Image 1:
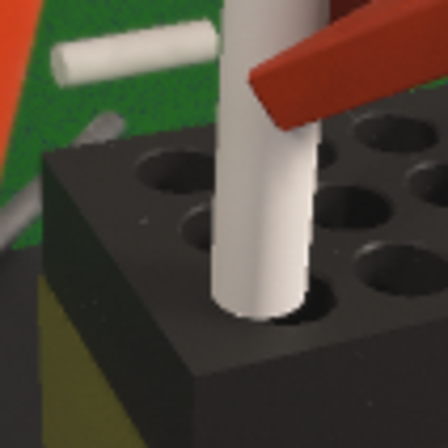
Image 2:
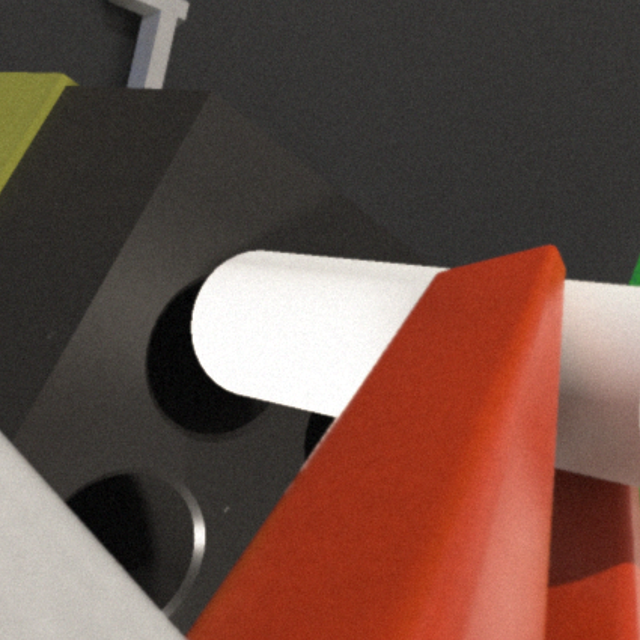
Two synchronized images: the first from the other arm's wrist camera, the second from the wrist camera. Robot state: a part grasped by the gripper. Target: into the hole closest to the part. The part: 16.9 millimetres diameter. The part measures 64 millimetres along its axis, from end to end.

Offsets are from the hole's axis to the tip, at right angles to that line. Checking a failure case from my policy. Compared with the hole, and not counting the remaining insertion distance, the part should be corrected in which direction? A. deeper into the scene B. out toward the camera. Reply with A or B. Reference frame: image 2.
B
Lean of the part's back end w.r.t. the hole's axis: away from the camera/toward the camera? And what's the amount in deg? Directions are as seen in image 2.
3° toward
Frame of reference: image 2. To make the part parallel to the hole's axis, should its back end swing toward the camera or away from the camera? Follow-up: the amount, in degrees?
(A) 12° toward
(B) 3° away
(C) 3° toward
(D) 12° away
B
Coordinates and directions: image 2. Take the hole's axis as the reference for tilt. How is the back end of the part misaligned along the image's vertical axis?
Tilted up
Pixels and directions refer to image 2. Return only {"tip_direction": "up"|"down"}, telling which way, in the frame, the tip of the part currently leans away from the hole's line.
{"tip_direction": "down"}
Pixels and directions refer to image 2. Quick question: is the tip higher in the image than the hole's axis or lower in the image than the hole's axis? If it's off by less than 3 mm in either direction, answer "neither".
higher
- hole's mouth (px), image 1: (284, 293)
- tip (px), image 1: (257, 293)
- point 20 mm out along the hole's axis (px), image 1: (289, 197)
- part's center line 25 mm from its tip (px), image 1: (265, 176)
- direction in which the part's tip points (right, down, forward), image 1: [-0.08, 0.83, 0.55]
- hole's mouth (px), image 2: (227, 356)
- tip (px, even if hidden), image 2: (255, 322)
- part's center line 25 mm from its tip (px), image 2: (393, 345)
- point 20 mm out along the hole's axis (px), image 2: (341, 385)
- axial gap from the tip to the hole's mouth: 0.7 mm
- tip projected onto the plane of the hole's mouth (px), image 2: (251, 321)
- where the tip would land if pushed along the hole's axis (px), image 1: (257, 296)
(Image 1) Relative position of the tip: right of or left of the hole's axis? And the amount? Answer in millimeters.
4.8 mm left
